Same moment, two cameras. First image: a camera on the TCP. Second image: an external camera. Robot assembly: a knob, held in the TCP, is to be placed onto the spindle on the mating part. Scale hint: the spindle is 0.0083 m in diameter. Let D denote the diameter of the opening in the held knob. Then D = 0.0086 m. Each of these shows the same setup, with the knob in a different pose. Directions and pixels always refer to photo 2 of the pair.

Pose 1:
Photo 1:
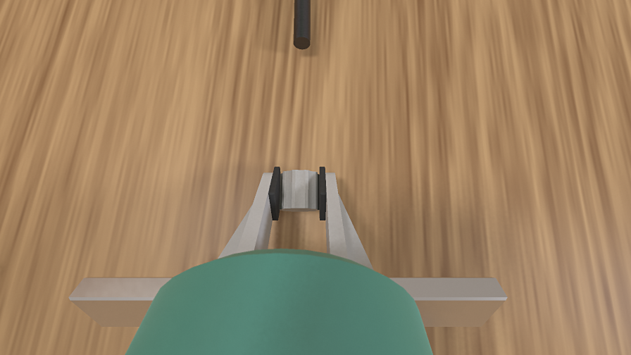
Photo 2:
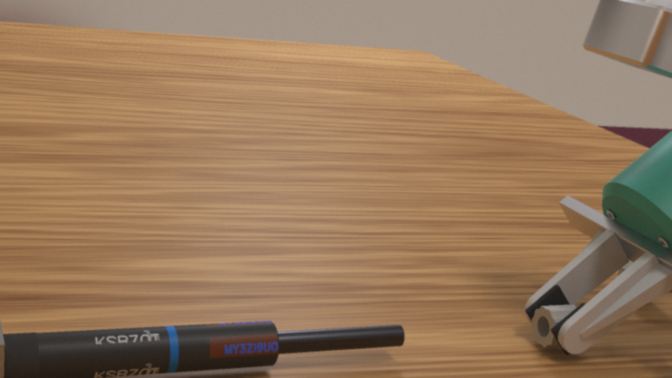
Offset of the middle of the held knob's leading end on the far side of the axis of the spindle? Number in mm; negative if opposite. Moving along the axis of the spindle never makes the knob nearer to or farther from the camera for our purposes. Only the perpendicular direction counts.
0.0

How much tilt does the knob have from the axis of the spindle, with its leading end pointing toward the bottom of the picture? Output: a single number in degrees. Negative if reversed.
0
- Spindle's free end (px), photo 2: (399, 335)

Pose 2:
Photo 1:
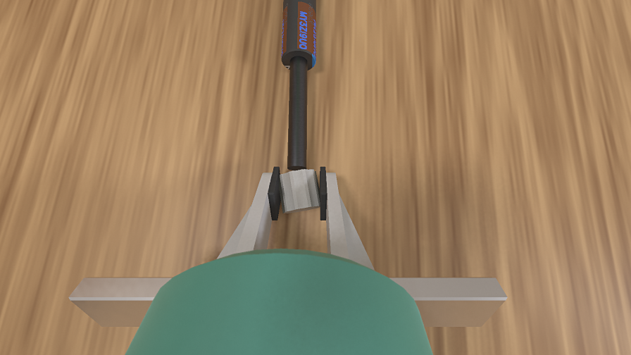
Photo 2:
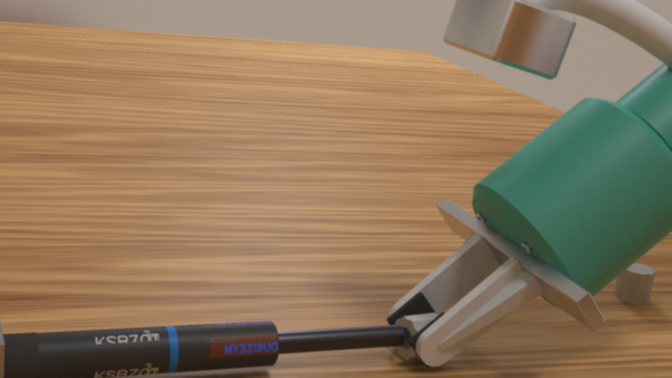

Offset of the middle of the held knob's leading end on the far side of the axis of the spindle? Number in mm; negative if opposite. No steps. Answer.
0.5

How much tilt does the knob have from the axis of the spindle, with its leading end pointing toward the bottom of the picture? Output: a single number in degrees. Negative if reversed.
3
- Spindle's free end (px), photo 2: (399, 335)

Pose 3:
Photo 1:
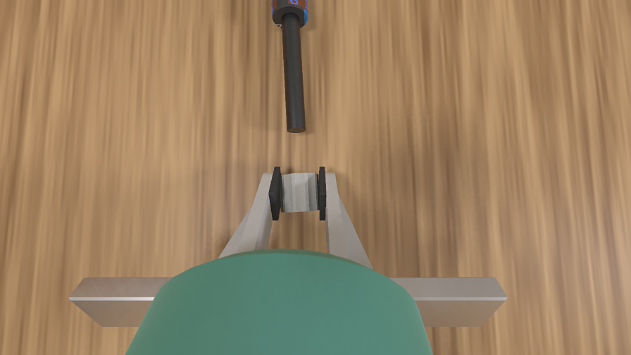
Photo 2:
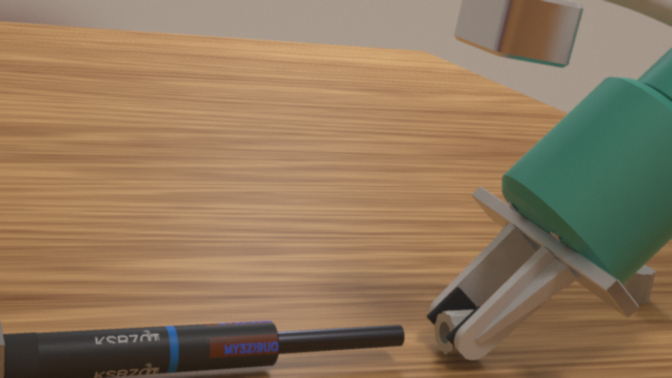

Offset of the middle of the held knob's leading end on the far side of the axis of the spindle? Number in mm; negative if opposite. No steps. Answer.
0.1

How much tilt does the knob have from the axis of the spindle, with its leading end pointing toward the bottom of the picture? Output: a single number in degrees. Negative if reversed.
0
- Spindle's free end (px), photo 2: (399, 335)

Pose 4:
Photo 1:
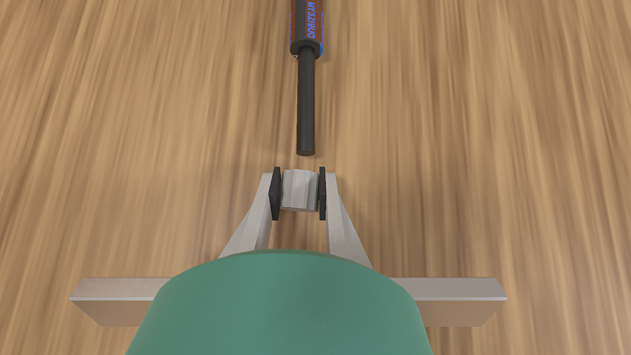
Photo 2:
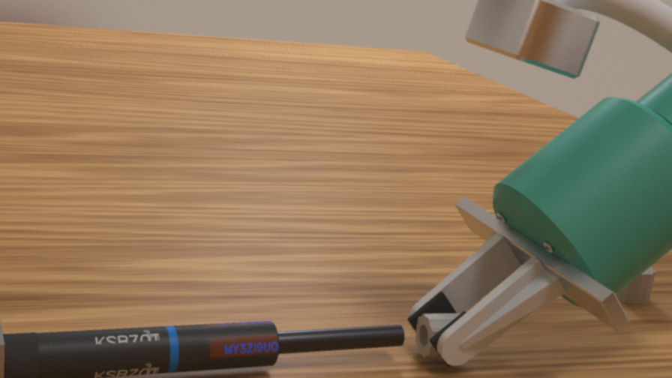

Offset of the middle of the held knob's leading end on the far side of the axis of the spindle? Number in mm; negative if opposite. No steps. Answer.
-1.5

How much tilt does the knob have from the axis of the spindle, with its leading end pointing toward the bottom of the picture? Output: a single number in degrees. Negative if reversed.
-2
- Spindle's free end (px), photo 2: (399, 335)

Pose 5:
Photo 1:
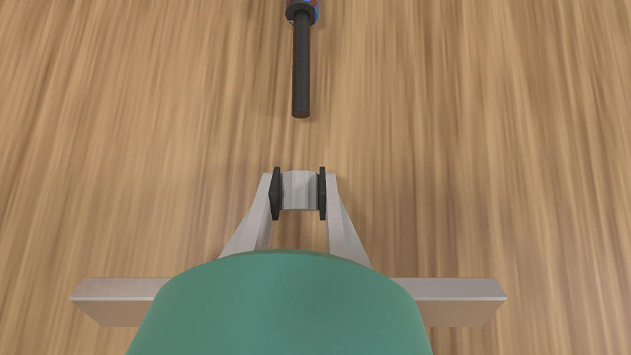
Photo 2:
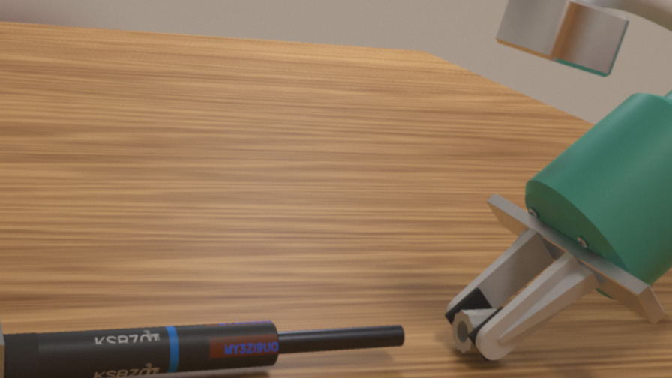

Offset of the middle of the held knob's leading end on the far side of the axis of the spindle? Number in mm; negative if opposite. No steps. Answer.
0.0

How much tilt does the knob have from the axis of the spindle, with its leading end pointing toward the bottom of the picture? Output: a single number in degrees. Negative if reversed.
0
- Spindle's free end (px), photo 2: (399, 335)
